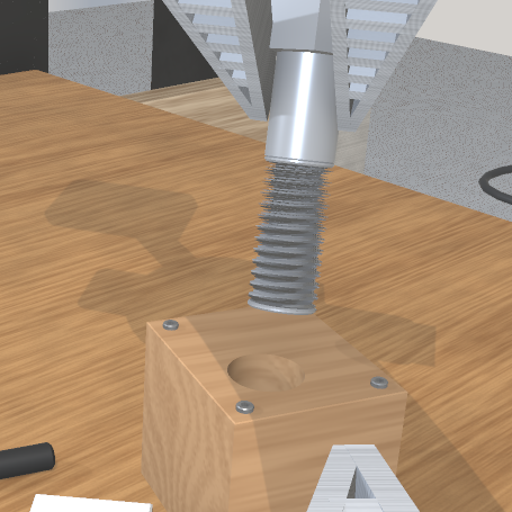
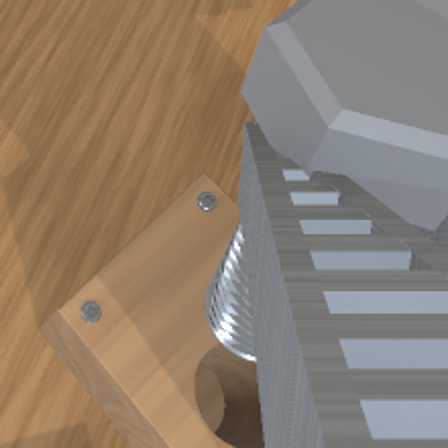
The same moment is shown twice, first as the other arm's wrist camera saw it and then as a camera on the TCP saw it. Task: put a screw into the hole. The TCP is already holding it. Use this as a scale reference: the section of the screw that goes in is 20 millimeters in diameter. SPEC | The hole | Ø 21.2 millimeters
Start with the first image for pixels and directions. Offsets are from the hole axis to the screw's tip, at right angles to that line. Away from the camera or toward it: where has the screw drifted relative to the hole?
Away from it

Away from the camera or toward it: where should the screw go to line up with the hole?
Toward it

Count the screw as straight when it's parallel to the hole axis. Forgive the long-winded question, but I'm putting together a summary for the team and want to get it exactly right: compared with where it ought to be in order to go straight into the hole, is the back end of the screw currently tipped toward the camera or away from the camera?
Away

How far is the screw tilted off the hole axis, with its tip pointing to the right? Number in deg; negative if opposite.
-2
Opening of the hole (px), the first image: x=266, y=372
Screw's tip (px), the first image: x=281, y=308
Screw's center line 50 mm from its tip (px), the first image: x=303, y=130
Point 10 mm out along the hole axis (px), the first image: x=268, y=339
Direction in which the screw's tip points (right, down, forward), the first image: [-0.11, 0.99, 0.10]
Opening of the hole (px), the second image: x=242, y=394
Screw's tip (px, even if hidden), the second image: x=250, y=317
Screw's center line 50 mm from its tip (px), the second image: x=321, y=194
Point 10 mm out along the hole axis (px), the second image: x=257, y=393
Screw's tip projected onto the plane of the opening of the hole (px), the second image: x=231, y=323
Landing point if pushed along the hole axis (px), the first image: x=277, y=349
